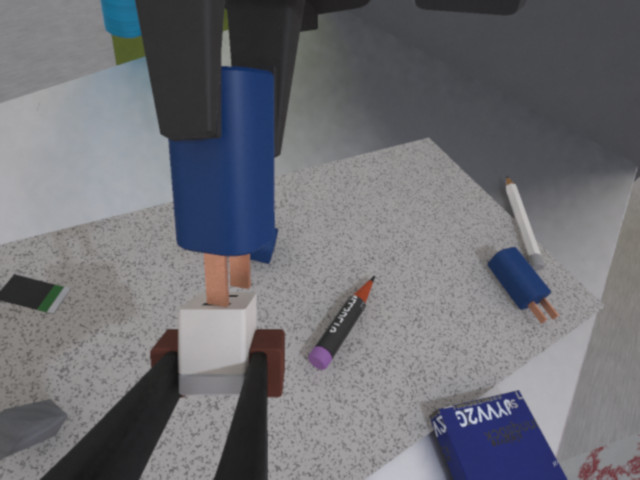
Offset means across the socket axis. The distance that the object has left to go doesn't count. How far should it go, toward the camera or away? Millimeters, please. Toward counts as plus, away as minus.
-5 mm
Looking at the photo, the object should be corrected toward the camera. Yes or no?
No
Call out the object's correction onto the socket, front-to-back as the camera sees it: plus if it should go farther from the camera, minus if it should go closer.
+5 mm
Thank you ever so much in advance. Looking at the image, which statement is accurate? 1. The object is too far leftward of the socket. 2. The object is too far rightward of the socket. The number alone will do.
2
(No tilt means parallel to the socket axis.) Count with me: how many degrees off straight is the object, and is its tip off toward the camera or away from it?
15 degrees, away from the camera.
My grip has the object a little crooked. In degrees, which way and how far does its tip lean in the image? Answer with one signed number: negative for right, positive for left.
-2°
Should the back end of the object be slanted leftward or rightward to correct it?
It should be slanted rightward.
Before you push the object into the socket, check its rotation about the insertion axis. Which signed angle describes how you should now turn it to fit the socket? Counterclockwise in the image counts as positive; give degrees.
+20°
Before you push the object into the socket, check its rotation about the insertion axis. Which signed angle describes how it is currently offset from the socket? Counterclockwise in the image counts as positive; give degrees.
-20°
